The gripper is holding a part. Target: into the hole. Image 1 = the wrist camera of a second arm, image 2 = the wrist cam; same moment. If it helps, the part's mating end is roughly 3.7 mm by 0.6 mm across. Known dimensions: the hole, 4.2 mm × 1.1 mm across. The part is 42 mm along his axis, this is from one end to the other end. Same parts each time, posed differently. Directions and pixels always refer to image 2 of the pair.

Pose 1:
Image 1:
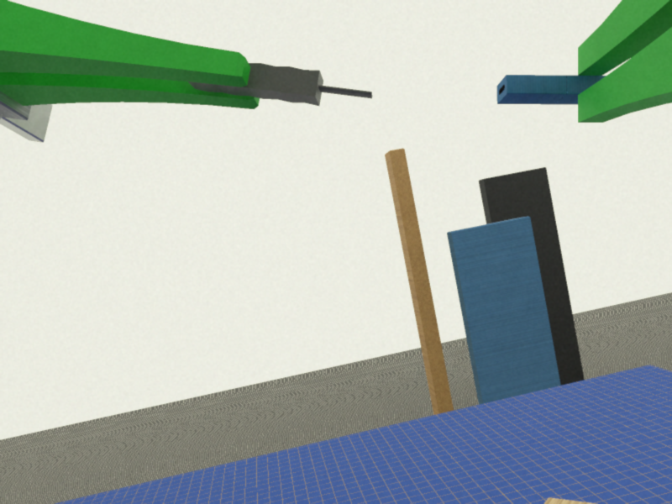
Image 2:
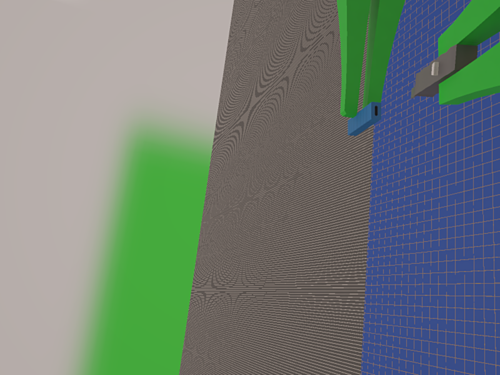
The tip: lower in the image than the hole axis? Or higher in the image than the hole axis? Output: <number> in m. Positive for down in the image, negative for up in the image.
0.0027
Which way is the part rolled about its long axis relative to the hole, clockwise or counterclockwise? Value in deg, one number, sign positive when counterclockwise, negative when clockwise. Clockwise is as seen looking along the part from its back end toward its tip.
-2
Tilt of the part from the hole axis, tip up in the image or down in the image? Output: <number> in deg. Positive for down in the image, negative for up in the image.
-7
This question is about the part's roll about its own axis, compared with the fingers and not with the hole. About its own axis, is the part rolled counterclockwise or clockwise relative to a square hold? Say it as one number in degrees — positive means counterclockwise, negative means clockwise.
-5

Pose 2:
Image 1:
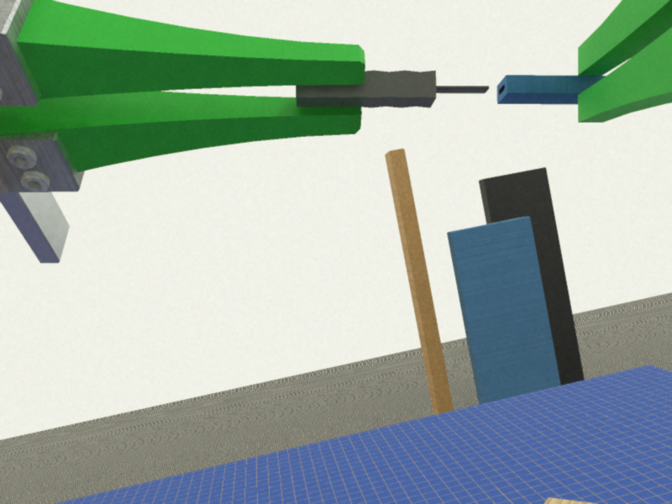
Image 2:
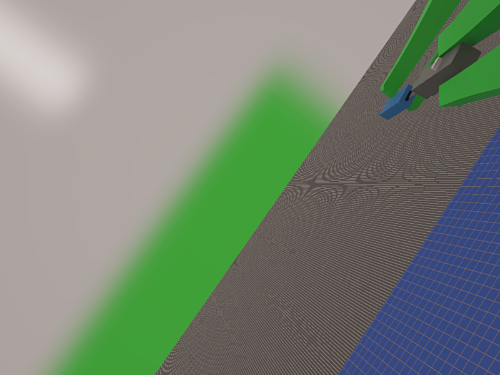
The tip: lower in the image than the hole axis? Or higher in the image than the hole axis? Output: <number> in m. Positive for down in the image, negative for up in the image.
0.0000
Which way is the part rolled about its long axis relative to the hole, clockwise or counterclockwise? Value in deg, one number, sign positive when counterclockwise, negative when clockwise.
0
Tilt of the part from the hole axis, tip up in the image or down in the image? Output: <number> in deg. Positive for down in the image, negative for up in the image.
0
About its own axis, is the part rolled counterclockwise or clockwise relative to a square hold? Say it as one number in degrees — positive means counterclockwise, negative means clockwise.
-30
